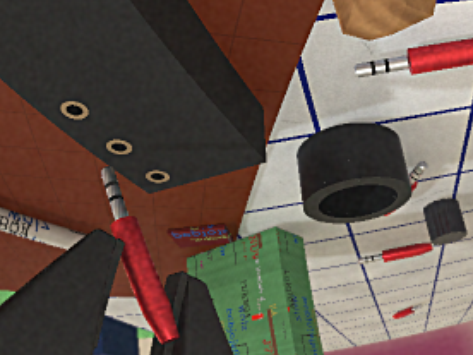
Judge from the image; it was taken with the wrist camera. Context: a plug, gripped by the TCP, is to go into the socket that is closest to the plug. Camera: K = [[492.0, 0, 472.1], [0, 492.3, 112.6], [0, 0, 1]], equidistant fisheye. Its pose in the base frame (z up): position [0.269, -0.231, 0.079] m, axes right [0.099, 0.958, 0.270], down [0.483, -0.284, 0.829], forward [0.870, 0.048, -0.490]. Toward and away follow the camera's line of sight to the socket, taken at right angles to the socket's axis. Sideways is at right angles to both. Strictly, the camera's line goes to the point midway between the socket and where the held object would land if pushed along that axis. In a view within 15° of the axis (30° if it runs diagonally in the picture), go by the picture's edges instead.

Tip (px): (106, 168)
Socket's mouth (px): (119, 147)
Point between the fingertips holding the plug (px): (147, 259)
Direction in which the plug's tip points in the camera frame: [-0.52, -0.81, 0.25]
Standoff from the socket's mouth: 5.2 mm
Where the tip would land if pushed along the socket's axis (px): (108, 149)
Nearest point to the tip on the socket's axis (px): (117, 166)

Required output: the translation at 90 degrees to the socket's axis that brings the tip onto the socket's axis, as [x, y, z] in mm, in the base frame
[0.6, 3.0, 0.0]

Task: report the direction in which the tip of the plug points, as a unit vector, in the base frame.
[-0.23, -0.26, -0.94]

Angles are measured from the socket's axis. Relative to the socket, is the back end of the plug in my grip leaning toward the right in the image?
Yes

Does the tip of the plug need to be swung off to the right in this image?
Yes.

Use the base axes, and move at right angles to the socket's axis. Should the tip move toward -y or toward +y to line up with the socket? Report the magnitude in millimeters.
3.0 mm +y
